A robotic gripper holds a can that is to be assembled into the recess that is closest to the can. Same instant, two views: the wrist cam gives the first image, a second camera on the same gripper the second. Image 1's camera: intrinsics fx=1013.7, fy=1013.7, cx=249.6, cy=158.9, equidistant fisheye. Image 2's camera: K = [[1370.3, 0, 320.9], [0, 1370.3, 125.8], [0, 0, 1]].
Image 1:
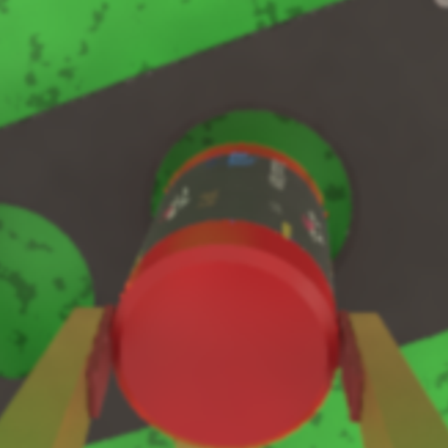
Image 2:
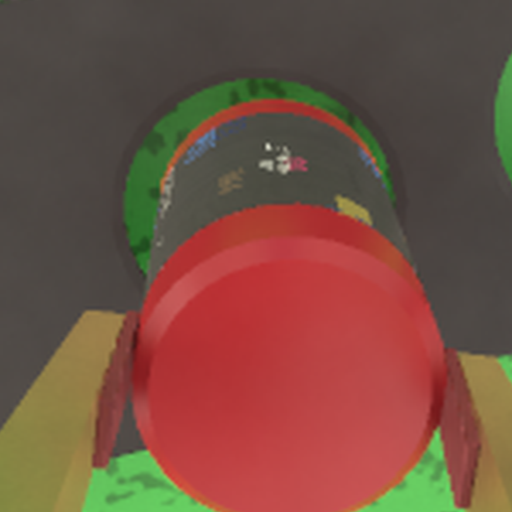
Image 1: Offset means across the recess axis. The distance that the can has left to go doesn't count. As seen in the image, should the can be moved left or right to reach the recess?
Right
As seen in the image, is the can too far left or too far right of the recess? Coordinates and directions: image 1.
Too far left
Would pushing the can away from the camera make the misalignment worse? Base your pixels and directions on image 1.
Yes
